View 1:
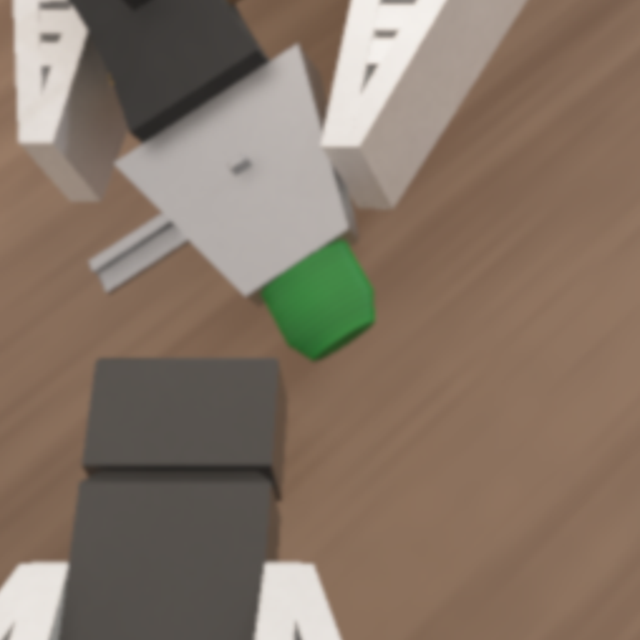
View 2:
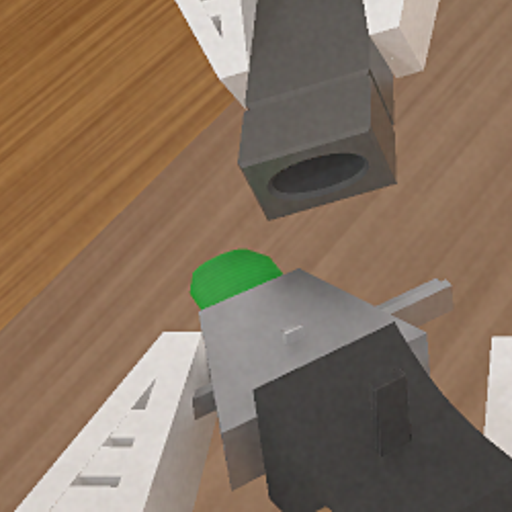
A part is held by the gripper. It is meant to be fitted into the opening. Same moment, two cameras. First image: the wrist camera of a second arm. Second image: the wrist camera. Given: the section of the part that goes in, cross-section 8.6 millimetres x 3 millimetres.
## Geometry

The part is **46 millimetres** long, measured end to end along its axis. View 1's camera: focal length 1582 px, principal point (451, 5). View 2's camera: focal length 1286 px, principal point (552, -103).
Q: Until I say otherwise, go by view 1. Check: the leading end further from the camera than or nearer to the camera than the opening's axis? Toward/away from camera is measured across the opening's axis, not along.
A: Further

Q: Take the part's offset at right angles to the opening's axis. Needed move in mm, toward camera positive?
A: 2.3 mm

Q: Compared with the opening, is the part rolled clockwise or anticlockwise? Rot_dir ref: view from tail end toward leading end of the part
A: Clockwise

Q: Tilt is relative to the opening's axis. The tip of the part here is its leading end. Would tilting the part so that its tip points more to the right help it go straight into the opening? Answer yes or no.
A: no

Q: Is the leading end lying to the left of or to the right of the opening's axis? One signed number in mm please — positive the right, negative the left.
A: +11.9

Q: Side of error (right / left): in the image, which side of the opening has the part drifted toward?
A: Right

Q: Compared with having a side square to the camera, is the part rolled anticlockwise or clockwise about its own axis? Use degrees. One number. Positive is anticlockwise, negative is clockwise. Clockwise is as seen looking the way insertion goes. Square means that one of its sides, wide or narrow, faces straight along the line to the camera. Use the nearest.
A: -8

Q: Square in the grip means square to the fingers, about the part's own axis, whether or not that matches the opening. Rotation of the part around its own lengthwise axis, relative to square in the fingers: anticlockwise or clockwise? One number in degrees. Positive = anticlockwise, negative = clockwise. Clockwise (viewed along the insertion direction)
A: +2
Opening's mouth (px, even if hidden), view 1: (194, 375)
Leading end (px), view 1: (344, 341)
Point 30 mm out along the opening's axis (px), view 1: (225, 59)
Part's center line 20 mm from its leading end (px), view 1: (242, 157)
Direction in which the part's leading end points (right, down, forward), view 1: [0.49, 0.72, -0.50]
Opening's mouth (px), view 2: (318, 176)
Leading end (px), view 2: (221, 263)
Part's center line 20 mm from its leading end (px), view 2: (307, 376)
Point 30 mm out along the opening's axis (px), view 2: (308, 423)
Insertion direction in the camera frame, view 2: [-0.13, -0.50, 0.86]
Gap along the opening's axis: 4.4 mm
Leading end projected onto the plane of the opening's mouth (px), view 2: (225, 231)
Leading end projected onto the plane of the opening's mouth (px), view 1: (342, 392)

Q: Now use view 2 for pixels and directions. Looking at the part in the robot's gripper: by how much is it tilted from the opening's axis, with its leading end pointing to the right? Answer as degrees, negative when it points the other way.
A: -27

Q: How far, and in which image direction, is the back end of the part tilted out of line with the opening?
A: 27° to the right
